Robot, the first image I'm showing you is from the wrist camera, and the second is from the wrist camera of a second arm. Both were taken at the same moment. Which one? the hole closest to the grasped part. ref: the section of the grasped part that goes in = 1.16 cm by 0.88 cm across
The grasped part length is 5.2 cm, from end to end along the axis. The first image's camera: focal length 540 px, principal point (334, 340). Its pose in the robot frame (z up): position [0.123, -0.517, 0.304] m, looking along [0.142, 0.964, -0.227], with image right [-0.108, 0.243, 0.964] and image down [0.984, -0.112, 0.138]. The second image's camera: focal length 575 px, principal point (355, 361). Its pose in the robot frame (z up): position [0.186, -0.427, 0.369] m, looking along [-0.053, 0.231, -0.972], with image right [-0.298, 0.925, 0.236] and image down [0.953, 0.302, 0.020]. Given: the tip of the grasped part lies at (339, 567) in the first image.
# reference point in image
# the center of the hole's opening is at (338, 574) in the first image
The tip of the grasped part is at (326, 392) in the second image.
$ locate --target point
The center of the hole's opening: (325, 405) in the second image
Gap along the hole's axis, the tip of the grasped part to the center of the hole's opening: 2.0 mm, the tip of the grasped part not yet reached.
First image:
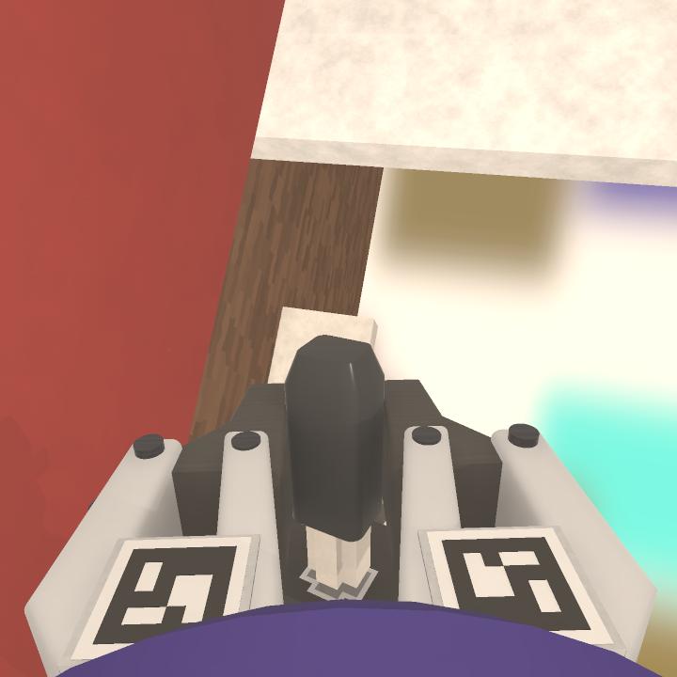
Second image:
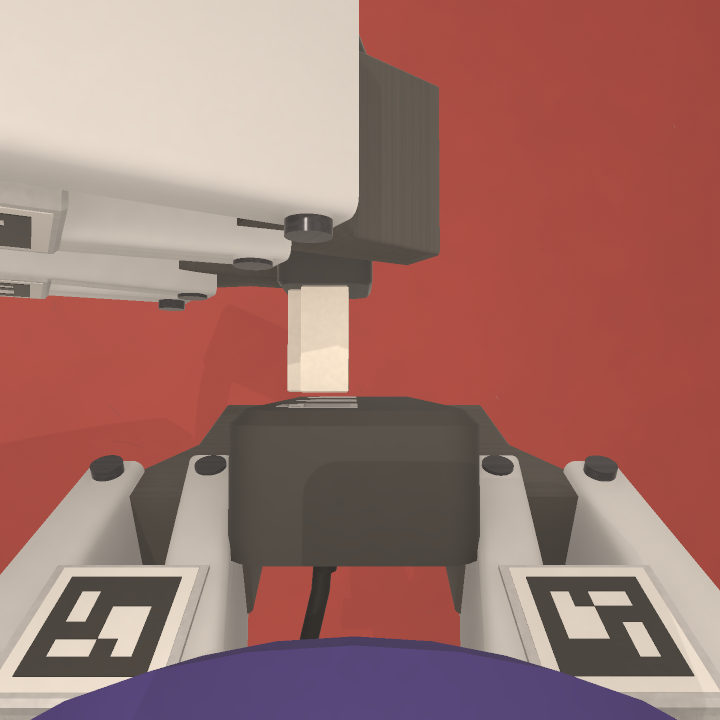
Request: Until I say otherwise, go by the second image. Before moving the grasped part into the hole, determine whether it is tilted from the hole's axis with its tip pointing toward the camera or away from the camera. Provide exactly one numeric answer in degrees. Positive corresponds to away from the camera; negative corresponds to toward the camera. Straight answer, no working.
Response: 0
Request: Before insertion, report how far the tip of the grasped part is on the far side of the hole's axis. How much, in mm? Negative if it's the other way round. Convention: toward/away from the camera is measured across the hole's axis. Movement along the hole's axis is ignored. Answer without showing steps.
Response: -0.1
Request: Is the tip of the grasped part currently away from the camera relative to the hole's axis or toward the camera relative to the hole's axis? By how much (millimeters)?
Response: Toward, 0.1 mm
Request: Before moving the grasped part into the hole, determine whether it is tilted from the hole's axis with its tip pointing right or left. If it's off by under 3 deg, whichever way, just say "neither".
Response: neither
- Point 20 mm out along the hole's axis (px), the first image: (336, 501)
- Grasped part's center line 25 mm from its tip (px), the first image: (337, 472)
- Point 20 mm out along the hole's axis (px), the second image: (326, 272)
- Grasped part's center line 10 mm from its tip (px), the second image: (326, 325)
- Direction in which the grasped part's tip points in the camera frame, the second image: [0.00, 1.00, -0.04]
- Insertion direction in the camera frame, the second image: [0.00, 1.00, -0.04]
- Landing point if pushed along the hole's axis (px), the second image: (326, 405)
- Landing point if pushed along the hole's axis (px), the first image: (339, 574)
